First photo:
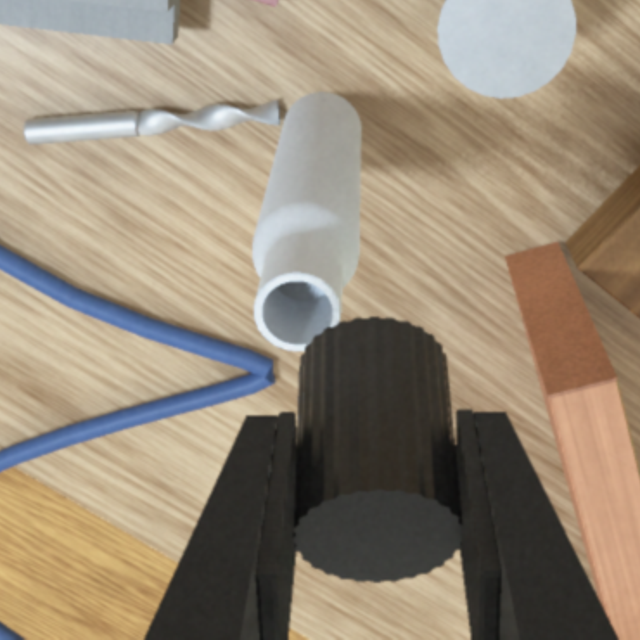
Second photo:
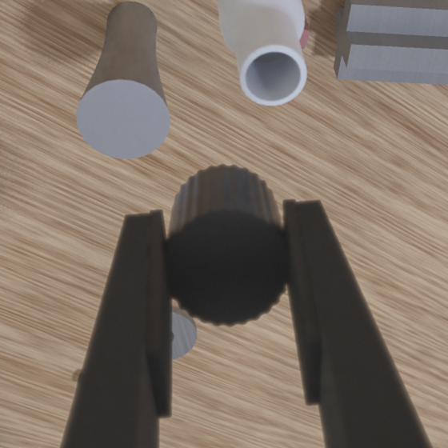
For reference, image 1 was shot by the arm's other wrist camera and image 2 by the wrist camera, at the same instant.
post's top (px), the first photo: (297, 313)
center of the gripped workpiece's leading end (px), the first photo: (373, 366)
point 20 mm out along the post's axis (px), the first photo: (290, 366)
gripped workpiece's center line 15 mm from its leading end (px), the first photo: (375, 452)
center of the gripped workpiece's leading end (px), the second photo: (225, 215)
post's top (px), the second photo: (273, 76)
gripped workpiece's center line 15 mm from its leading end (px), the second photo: (226, 241)
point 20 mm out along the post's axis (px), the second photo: (282, 123)
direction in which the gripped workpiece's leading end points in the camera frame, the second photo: [-0.04, -0.34, 0.94]
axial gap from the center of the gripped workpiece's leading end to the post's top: 0.038 m
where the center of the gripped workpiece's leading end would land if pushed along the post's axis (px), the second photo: (217, 116)
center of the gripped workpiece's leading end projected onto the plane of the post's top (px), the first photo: (372, 264)

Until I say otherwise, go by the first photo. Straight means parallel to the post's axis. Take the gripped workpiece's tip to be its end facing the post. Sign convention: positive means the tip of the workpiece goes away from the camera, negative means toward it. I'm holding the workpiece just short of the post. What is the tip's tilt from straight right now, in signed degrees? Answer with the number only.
-21

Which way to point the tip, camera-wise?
Away from the camera.

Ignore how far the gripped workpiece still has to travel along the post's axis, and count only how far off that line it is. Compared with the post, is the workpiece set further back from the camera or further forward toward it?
Further forward

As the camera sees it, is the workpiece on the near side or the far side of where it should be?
the near side

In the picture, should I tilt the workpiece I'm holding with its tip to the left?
No

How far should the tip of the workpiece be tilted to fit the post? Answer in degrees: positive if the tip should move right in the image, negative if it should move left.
+2°
